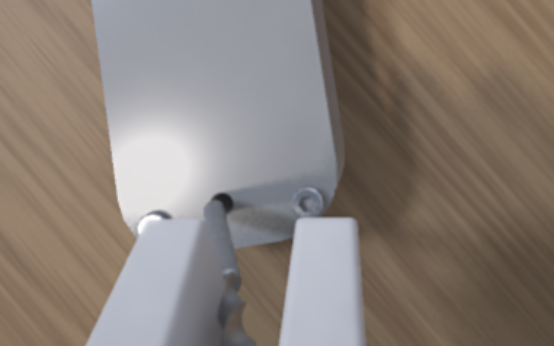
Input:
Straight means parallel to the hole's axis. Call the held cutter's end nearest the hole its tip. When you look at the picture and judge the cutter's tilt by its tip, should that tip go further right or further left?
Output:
The tip should go further right.
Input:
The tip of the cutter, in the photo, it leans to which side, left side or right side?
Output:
left
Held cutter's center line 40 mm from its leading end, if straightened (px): (82, 332)
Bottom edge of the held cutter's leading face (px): (213, 220)
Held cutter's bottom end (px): (213, 209)
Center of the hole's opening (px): (222, 204)
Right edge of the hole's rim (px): (232, 204)
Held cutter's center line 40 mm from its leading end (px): (238, 344)
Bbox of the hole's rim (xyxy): [211, 193, 232, 215]
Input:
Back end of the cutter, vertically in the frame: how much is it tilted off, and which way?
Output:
3.1°, down
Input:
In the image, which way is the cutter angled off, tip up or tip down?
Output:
Tip up
